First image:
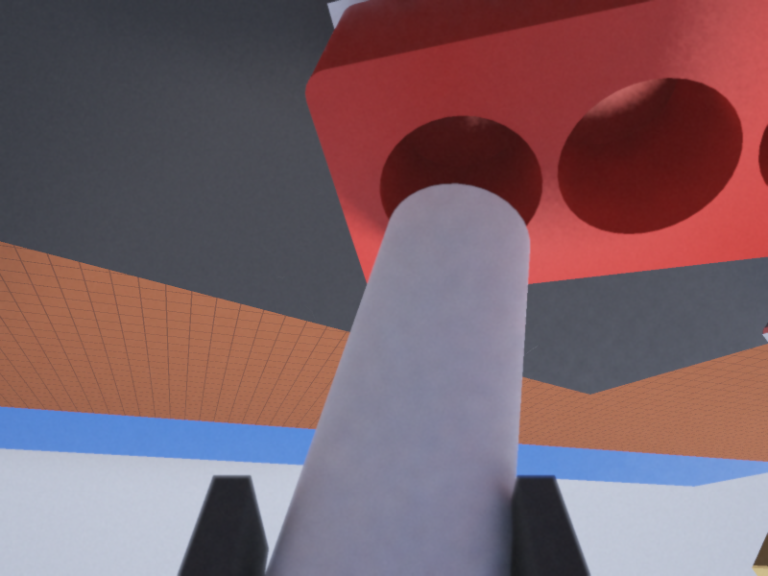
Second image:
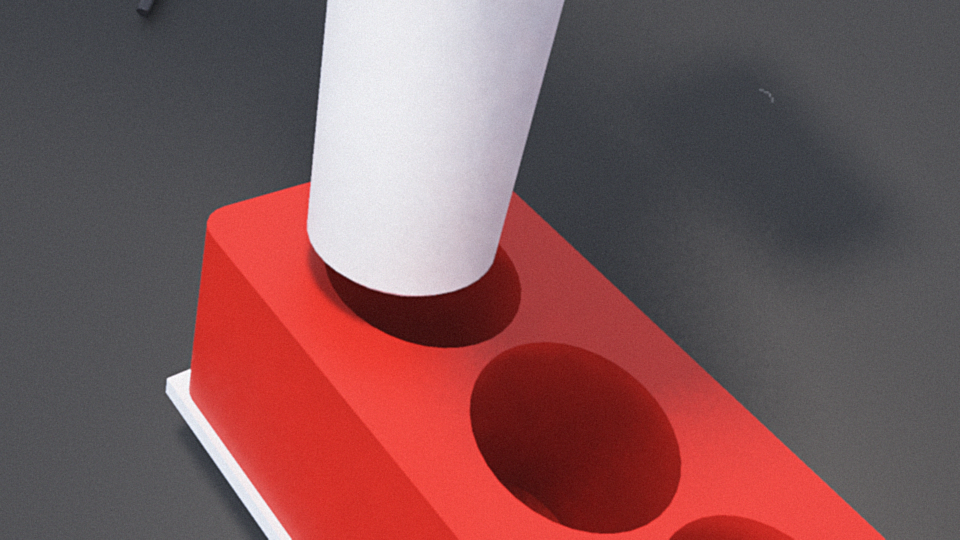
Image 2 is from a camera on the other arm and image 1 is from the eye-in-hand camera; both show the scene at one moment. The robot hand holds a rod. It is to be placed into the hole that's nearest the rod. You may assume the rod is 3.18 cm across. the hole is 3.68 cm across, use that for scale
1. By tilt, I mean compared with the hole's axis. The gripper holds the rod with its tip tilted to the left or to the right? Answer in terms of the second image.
The tip is tilted to the right.

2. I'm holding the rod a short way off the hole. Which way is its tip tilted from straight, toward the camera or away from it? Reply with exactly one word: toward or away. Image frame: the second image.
toward

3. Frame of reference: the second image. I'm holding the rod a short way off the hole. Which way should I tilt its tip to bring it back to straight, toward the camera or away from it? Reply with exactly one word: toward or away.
away

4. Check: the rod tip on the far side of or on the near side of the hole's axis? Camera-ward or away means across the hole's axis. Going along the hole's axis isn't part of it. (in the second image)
Near side

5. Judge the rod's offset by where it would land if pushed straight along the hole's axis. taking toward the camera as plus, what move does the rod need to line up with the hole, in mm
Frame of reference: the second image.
-4.6 mm
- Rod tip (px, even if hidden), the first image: (457, 239)
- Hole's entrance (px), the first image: (459, 192)
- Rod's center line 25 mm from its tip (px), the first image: (441, 318)
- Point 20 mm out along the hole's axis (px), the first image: (459, 244)
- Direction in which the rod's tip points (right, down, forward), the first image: [0.22, -0.67, 0.71]
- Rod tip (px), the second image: (401, 241)
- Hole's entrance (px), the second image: (425, 269)
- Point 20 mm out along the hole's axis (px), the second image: (456, 185)
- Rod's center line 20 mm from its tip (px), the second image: (420, 140)
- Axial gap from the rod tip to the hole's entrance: 8.4 mm
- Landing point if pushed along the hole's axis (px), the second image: (390, 275)
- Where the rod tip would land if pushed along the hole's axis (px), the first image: (457, 218)
